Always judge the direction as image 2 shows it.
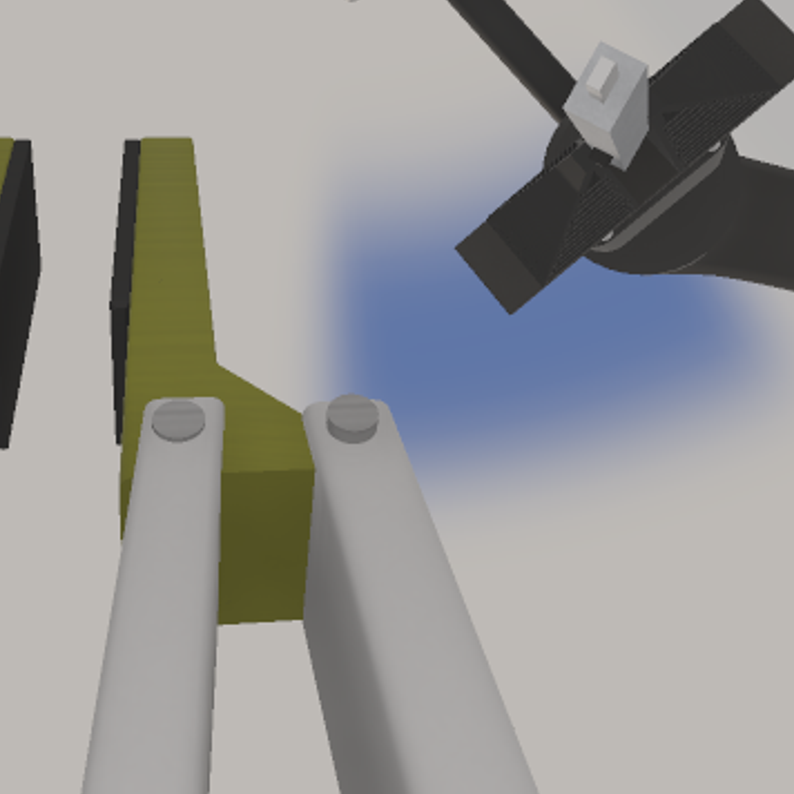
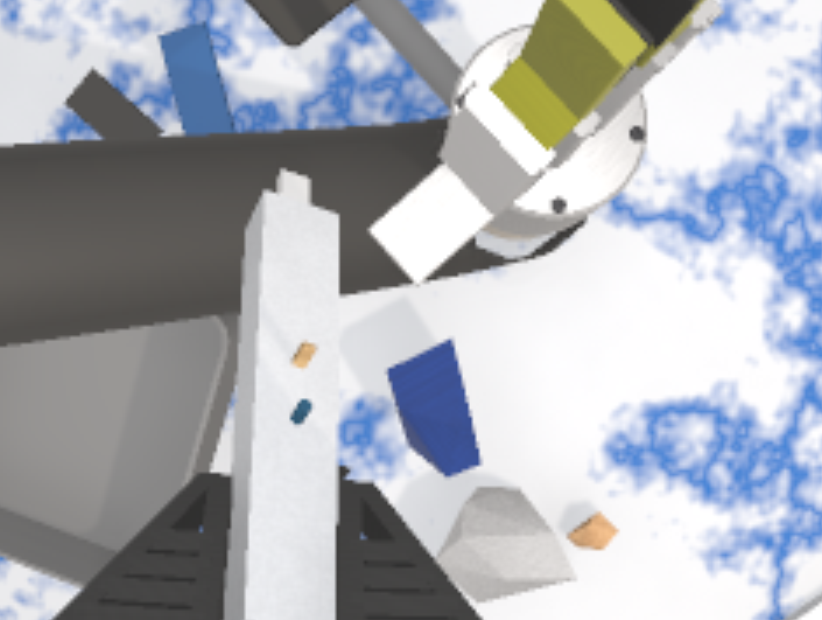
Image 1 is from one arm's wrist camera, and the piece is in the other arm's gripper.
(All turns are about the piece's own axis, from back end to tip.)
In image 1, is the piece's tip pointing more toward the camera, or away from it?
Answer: Toward

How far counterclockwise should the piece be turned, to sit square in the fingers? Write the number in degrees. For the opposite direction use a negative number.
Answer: 20

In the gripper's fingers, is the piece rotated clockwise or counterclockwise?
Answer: Clockwise
